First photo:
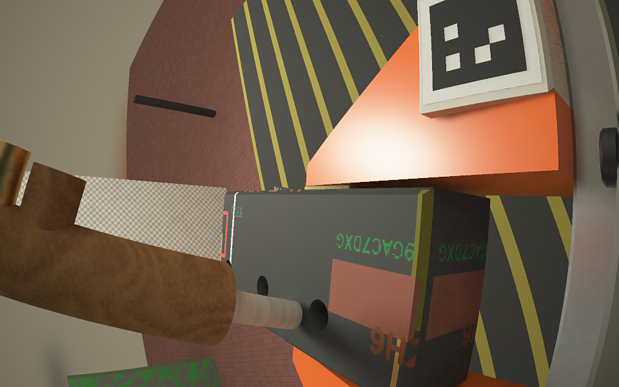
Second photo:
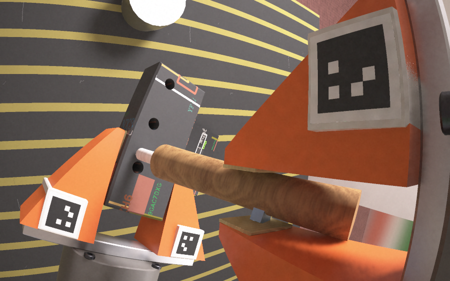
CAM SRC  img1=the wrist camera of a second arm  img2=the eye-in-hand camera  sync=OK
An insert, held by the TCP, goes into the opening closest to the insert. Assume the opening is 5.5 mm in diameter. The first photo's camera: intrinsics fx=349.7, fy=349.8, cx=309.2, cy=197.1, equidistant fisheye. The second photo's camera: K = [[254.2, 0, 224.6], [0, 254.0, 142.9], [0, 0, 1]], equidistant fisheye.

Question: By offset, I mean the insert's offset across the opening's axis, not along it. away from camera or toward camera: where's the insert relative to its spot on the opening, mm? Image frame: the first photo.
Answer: away from camera, 6 mm

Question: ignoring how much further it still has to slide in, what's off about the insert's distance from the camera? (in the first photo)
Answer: it's too far

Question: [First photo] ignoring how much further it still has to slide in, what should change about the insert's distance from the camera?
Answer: make it closer

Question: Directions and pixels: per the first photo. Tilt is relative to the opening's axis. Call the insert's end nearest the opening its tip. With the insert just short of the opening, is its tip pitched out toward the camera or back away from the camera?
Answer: Back away from the camera

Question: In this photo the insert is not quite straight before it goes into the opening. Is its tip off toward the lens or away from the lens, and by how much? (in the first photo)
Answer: Away from the lens, 8°

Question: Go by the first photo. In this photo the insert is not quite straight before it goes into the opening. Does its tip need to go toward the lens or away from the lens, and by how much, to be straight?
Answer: Toward the lens, 8°

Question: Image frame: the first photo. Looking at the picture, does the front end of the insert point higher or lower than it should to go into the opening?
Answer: lower

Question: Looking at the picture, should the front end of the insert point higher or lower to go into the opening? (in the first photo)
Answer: higher
